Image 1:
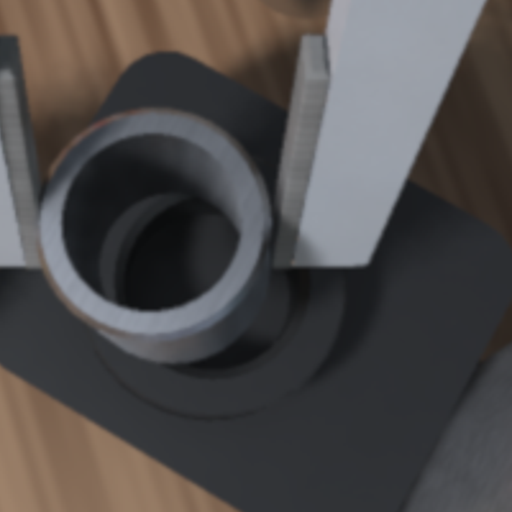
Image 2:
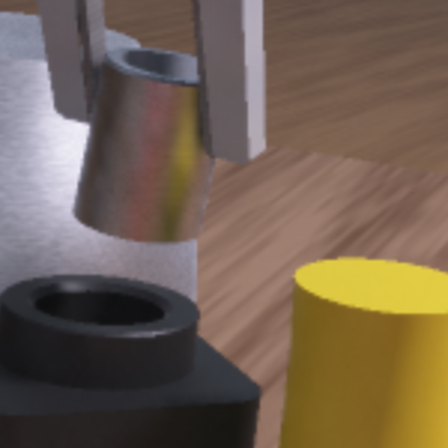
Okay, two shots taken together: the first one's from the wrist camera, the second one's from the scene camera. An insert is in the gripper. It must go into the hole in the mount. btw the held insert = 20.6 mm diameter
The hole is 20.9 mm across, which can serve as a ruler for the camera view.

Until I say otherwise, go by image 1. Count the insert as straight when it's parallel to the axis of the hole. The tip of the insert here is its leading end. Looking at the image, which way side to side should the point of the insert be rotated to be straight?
Left

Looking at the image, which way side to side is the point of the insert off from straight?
Right

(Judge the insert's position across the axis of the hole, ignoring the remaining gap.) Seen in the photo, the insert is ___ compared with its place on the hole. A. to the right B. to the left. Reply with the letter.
B

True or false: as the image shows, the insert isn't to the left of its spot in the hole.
False

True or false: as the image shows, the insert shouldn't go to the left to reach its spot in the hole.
True
